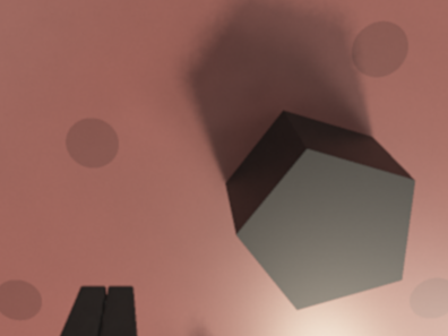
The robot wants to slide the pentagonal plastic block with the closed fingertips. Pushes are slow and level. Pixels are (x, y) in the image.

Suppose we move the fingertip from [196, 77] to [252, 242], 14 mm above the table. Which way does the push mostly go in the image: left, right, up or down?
down

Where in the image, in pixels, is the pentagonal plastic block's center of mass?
[316, 205]

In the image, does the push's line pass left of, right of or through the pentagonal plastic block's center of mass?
Left of it

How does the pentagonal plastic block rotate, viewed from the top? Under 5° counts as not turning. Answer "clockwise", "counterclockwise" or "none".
counterclockwise
